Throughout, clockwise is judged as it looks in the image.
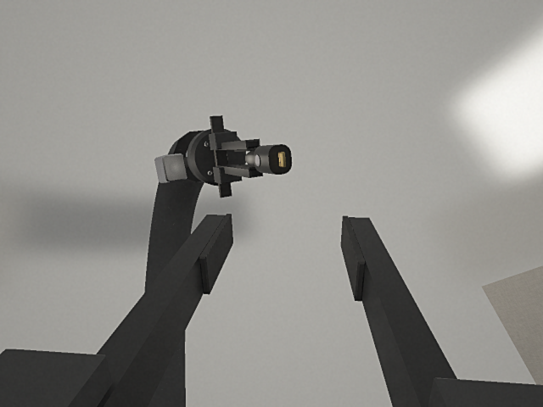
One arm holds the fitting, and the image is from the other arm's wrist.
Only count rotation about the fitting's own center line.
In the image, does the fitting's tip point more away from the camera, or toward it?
Toward
